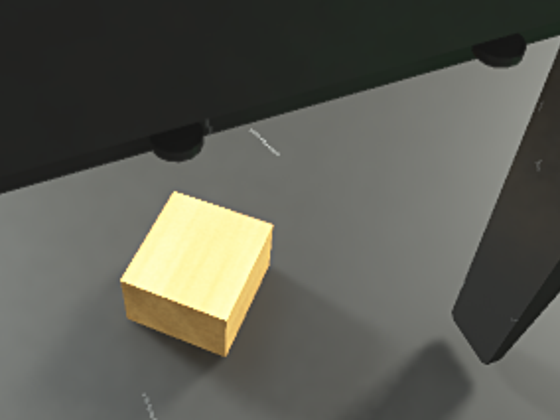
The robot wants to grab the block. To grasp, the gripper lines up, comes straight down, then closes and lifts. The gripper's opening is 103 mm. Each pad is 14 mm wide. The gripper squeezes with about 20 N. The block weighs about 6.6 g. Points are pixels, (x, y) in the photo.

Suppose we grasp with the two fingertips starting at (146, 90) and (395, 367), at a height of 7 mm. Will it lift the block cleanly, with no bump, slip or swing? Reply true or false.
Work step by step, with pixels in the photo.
Way in: clear.
The fingers overlap it by 9 mm from their tips.
They meet a corner or a slope.
That's too steep for friction to hold.
Answer: false
